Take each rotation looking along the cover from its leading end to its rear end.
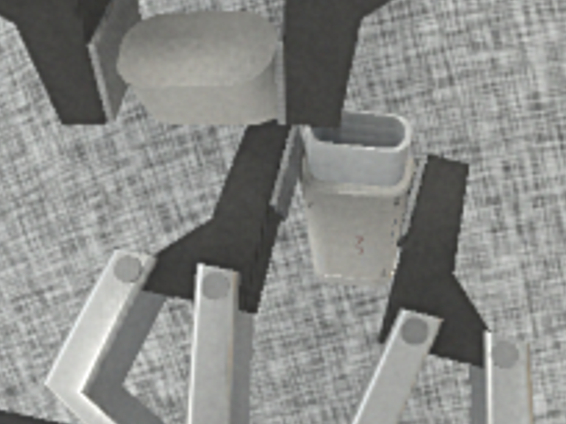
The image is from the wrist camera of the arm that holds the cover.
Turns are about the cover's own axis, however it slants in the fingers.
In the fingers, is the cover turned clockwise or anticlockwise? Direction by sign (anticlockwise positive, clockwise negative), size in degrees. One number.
3
